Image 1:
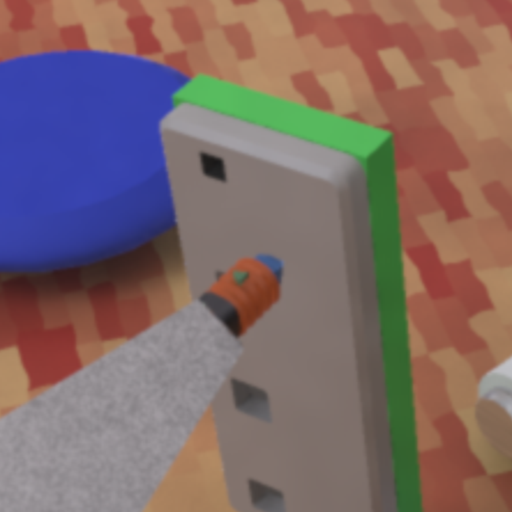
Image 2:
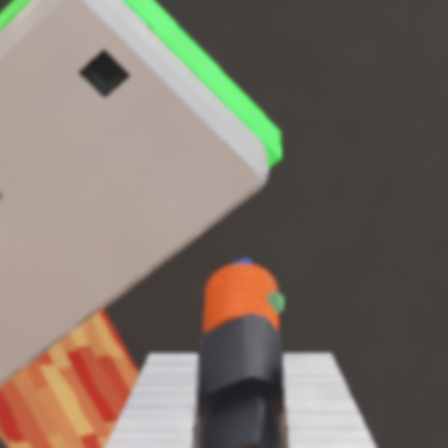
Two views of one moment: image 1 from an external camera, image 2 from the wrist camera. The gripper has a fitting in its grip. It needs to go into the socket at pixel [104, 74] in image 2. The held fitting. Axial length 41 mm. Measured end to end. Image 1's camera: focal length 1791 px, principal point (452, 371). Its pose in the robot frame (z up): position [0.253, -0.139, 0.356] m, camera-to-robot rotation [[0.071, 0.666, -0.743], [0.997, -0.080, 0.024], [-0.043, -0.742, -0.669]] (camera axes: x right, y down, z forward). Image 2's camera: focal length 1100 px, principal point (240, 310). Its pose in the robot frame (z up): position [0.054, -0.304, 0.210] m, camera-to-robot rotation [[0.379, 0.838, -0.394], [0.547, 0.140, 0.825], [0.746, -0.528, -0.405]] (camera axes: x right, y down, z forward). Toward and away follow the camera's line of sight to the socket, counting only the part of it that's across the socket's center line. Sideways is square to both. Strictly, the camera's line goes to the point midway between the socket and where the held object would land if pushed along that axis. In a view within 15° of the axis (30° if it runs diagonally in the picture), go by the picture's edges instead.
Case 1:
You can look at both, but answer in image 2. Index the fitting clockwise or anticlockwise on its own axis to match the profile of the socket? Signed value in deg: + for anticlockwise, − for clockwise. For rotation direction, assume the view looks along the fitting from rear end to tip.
12
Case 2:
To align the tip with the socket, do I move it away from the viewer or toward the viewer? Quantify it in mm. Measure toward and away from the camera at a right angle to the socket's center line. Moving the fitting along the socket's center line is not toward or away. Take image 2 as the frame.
toward, 19.6 mm
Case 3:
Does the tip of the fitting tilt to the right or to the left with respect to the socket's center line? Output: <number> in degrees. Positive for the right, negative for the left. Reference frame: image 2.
0
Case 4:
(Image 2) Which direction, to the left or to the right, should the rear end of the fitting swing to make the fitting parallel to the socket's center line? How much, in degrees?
0°
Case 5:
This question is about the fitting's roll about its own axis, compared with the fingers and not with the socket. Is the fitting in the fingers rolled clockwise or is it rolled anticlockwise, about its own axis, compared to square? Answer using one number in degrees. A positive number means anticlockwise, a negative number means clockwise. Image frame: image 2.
30
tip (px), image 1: (275, 264)
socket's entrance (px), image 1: (213, 167)
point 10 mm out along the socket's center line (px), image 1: (183, 192)
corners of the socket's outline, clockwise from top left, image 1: (199, 150), (223, 158), (227, 183), (203, 175)
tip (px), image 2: (241, 270)
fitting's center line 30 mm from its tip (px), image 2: (240, 400)
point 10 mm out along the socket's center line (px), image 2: (97, 102)
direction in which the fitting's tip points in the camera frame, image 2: [0.01, -0.61, 0.79]
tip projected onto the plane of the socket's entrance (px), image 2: (241, 196)
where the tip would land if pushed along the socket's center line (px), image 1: (339, 203)
